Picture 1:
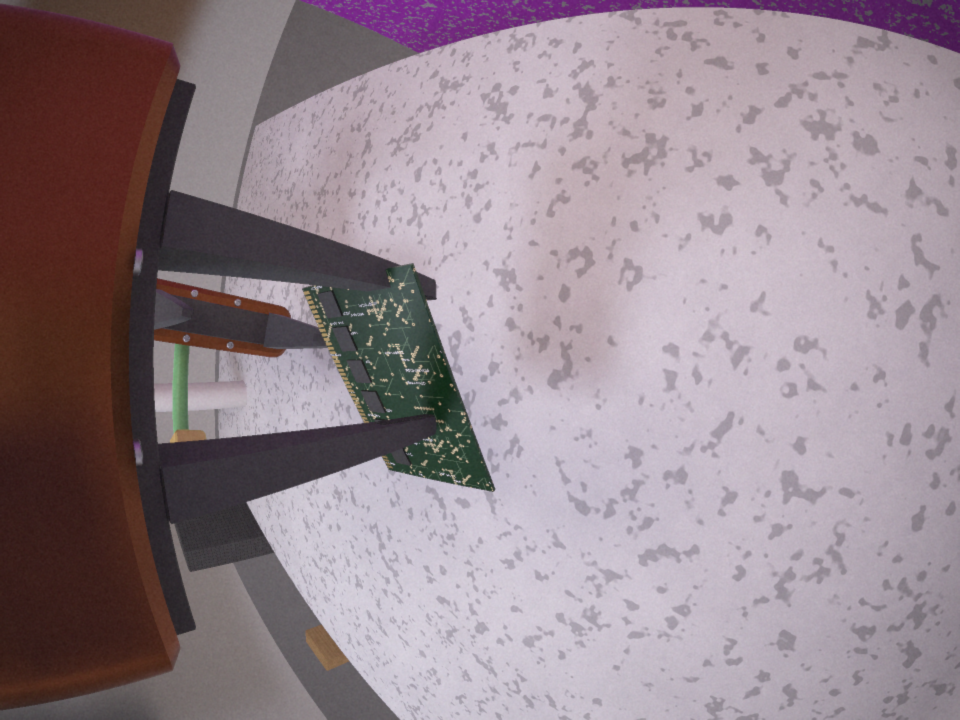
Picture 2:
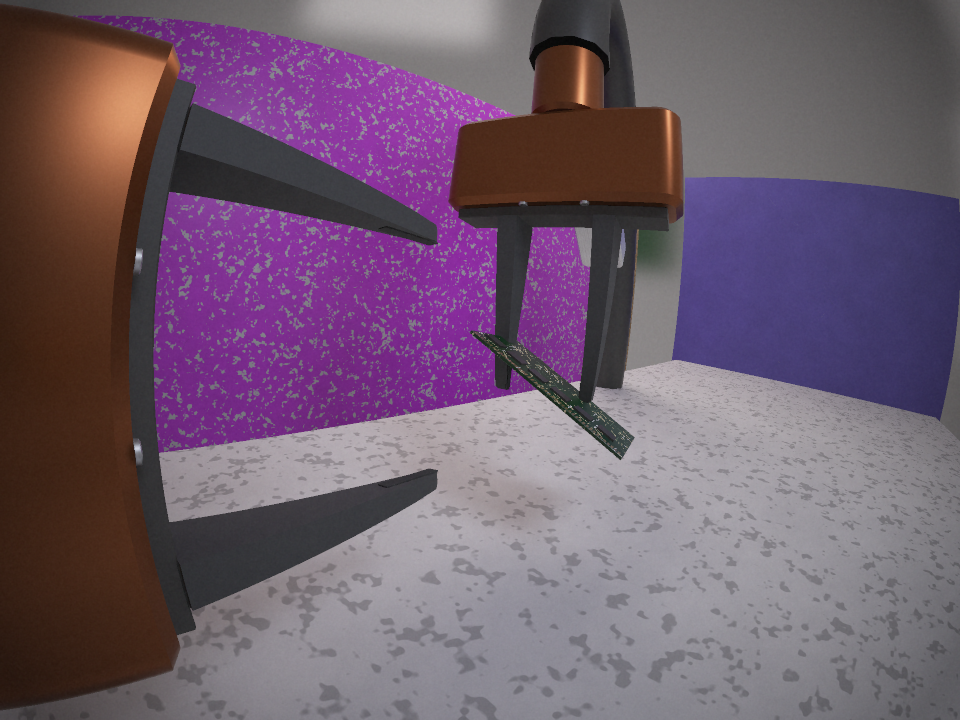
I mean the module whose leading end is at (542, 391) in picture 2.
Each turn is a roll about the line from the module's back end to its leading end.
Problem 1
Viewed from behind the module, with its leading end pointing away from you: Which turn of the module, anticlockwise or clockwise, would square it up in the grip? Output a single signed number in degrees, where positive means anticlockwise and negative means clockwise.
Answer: -30

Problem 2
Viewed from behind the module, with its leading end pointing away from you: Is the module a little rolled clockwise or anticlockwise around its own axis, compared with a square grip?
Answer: Anticlockwise

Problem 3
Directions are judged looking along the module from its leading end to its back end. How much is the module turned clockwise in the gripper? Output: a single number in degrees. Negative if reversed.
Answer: 30
